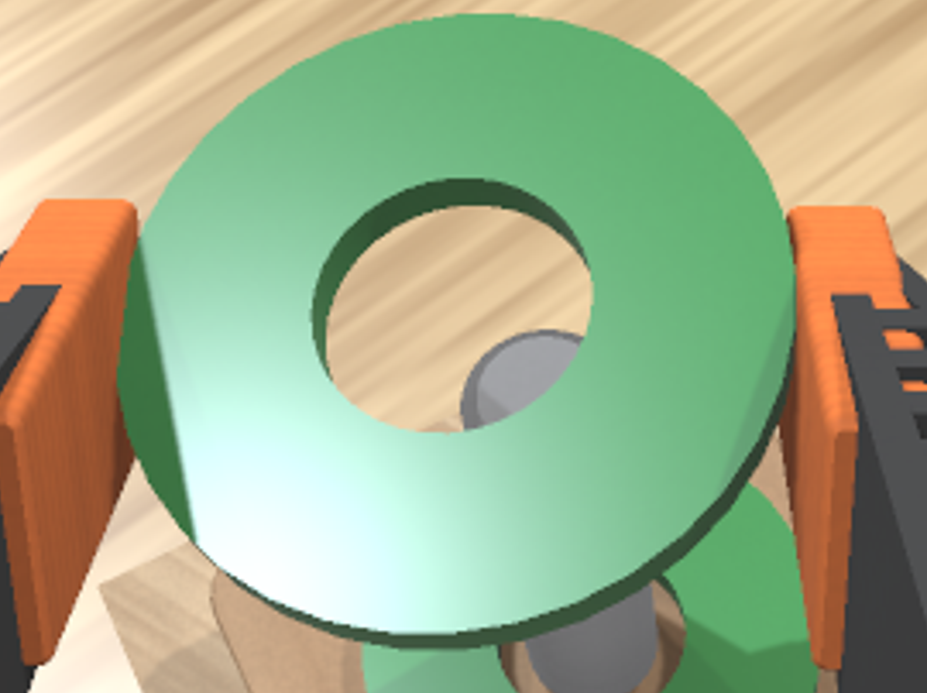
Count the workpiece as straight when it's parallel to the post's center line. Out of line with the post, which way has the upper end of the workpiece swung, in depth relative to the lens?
Toward the lens
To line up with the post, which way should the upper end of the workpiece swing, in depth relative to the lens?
Away from the lens
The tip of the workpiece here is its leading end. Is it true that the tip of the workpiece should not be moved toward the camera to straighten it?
No
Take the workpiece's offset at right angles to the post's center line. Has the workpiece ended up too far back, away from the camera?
No
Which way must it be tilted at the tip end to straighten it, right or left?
left
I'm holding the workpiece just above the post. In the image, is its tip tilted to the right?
Yes
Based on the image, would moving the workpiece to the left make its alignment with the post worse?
Yes
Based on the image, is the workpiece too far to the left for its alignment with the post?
Yes
